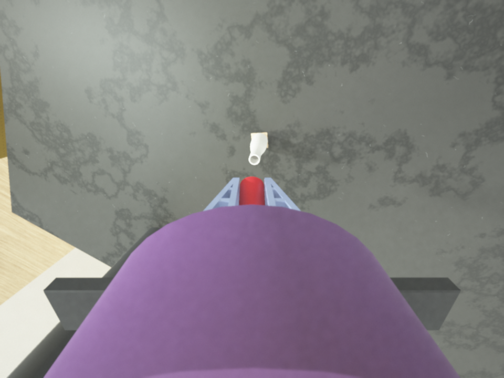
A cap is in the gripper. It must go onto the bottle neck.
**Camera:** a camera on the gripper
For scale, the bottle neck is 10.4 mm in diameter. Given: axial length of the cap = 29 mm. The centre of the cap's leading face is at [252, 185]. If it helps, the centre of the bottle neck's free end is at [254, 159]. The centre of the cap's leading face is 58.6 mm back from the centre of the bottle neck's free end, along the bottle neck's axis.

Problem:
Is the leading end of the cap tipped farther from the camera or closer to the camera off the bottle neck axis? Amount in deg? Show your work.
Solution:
Leading end at [252, 185]
10 mm back along its center line: [252, 195]
If it were straight, that would be at [250, 192]
The difference has a component of 3.2 px farther from the camera
At about 1.3 px/mm, that's 3.2 / 1.3 = 2.5 mm
Its tail end leans asin(2.5 / 10) = 14° that way, so its leading end points closer to the camera
So: Closer, 14°
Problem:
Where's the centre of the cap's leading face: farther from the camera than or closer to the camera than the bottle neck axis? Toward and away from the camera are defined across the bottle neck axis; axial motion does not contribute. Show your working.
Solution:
Leading end at [252, 185], bottle neck at [254, 159]
Gap along the axis ≈ 58.6 mm
Pushed straight on, it lands at [258, 158]
Its miss has a component of 2.6 px closer to the camera
Scale that way ≈ 1.0 px/mm
Offset = 2.6 / 1.0 = 2.6 mm
So: Closer
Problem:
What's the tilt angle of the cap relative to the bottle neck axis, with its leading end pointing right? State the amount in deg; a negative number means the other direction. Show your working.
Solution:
Leading end at [252, 185]
10 mm back along its center line: [252, 195]
If it were straight, that would be at [250, 192]
The difference has a component of 2.5 px right
At about 1.48 px/mm, that's 2.5 / 1.48 = 1.7 mm
Its tail end leans asin(1.7 / 10) = 10° that way, so its leading end points left
So: -10
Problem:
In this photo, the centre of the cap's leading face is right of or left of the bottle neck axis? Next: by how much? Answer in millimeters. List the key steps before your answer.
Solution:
Leading end at [252, 185], bottle neck at [254, 159]
Gap along the axis ≈ 58.6 mm
Pushed straight on, it lands at [258, 158]
Its miss has a component of 4.0 px right
Scale that way ≈ 1.06 px/mm
Offset = 4.0 / 1.06 = 3.8 mm
So: Right, 3.8 mm
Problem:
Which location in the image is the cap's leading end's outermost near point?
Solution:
[255, 176]
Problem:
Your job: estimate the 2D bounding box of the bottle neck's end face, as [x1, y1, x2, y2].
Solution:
[248, 154, 259, 164]
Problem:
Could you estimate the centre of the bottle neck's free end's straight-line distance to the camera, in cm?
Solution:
21.5 cm
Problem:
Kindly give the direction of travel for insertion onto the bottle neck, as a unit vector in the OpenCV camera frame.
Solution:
[0.11, -0.45, 0.88]
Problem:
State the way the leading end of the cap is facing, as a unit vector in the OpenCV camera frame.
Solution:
[0.00, -0.69, 0.73]
